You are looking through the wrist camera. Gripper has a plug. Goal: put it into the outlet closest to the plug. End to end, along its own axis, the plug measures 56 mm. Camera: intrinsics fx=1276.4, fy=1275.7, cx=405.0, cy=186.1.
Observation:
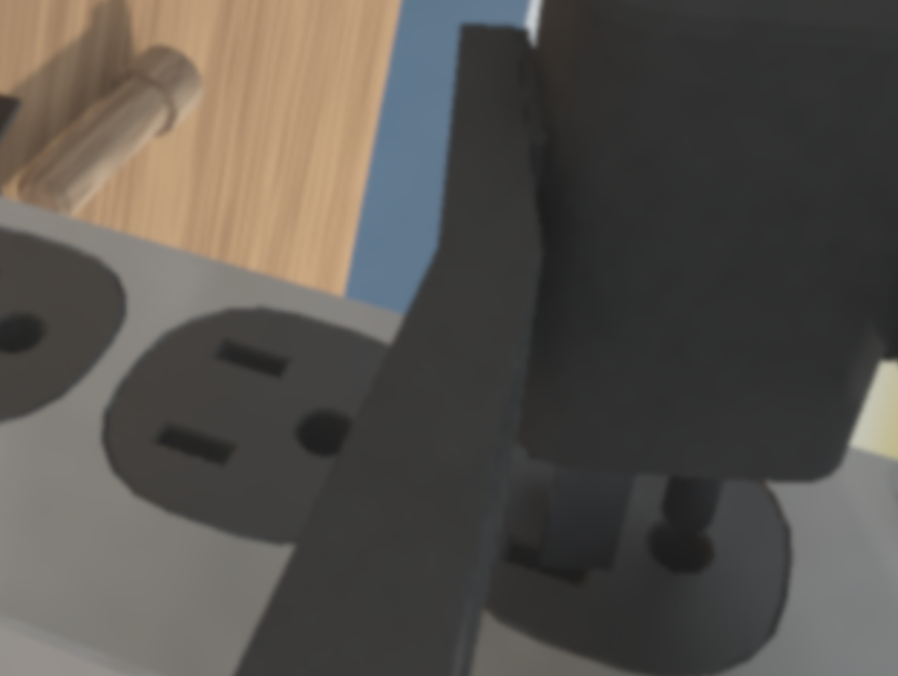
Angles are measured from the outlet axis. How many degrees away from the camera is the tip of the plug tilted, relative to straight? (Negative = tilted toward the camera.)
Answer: -3°
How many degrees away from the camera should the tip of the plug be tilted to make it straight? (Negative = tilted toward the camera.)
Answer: 3°
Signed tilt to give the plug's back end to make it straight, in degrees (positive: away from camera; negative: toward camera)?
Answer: -3°
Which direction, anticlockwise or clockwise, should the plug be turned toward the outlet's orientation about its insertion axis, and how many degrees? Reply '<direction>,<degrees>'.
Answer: clockwise,19
